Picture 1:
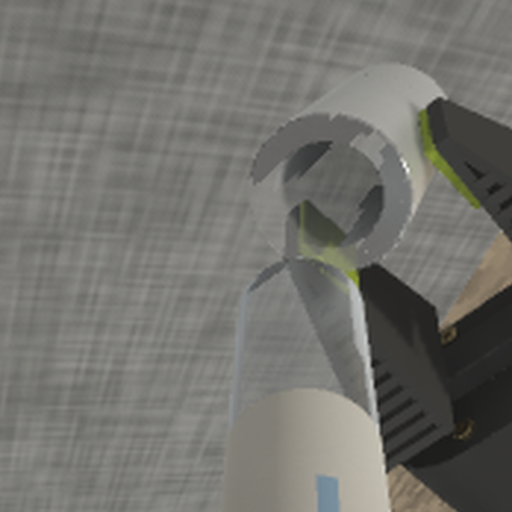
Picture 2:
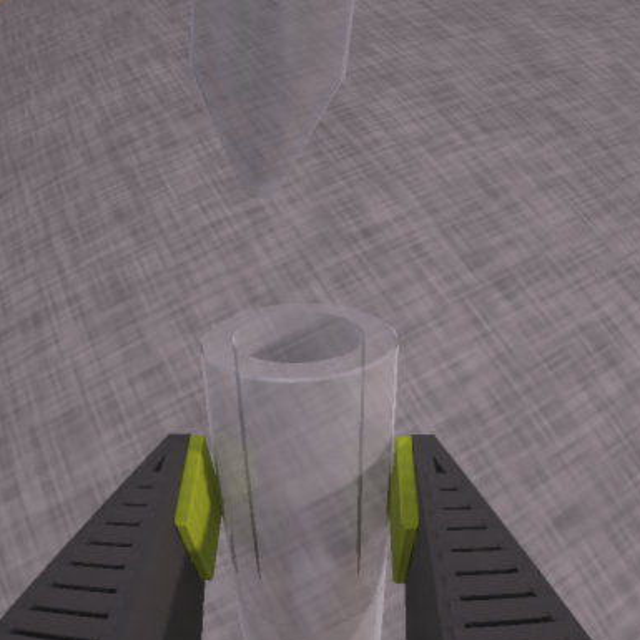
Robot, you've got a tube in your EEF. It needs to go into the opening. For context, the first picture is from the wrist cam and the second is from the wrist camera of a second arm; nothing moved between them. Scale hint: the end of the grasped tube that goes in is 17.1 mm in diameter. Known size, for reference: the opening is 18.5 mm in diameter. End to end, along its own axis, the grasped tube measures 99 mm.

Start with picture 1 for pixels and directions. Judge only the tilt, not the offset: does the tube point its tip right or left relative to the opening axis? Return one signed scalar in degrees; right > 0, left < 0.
-13
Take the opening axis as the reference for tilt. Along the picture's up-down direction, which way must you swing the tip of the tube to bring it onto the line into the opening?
Downward
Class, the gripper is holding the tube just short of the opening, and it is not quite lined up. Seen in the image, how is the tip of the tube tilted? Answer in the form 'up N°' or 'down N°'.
up 6°
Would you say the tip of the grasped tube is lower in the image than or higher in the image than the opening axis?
Lower
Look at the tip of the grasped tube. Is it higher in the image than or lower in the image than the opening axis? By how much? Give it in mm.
Lower, 6 mm
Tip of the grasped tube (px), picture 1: [300, 269]
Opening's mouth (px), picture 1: [328, 195]
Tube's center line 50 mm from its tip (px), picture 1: [303, 460]
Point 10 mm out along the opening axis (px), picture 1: [315, 210]
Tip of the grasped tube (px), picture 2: [259, 192]
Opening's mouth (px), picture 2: [298, 334]
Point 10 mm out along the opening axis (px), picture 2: [296, 266]
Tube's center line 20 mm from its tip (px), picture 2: [271, 29]
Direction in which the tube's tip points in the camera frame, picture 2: [-0.11, 0.74, 0.66]
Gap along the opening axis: 21 mm
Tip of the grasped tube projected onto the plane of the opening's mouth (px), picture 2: [267, 348]
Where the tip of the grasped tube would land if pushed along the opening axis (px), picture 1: [329, 230]
